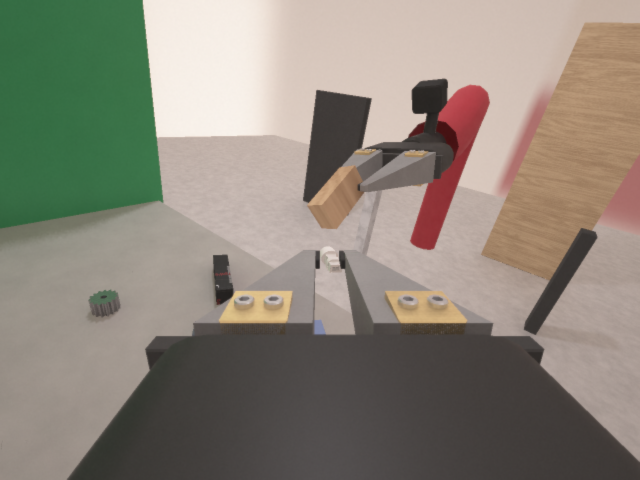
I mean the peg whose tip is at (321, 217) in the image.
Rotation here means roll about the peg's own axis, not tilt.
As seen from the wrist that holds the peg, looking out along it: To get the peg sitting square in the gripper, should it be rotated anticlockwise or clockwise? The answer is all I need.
Anticlockwise
